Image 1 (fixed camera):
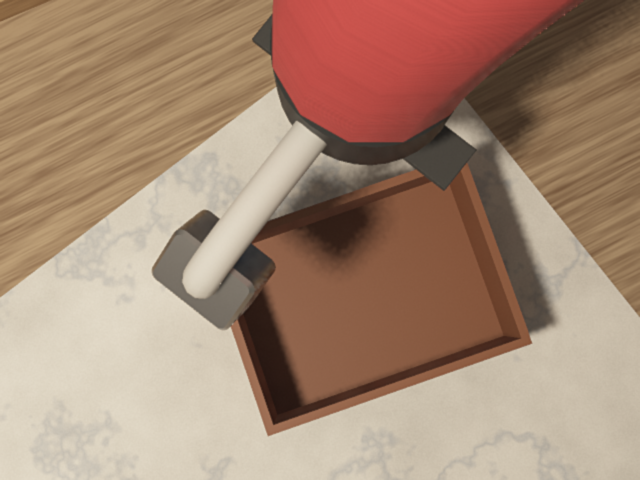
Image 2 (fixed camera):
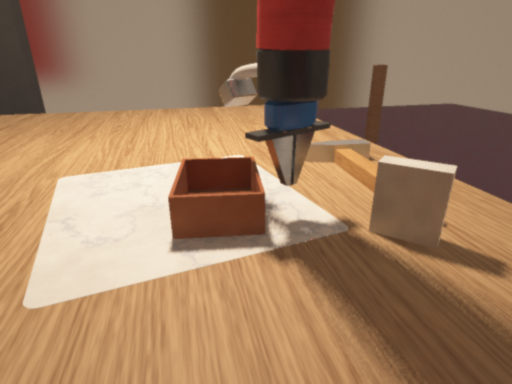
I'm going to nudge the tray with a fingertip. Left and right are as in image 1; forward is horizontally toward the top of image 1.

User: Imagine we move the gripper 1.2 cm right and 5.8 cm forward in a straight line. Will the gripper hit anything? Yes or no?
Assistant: No
